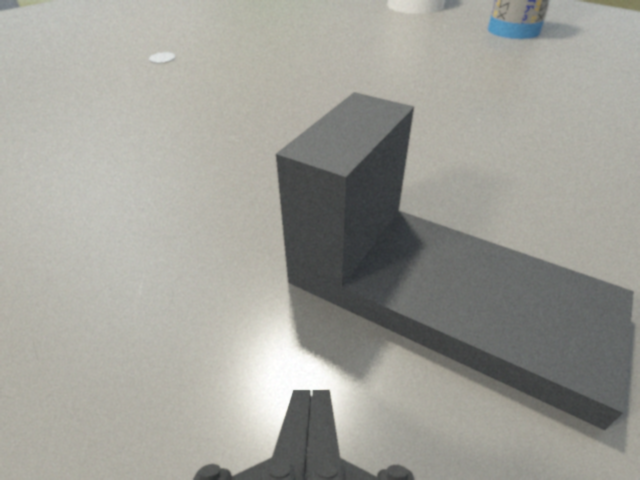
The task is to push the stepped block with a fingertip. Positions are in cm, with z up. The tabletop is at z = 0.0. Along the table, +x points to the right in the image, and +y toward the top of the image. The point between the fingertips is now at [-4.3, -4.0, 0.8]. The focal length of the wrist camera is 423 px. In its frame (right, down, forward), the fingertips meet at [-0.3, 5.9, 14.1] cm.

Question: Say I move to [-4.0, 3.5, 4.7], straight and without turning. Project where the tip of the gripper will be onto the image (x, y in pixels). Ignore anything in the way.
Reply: [319, 188]

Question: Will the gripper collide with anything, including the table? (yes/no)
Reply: yes
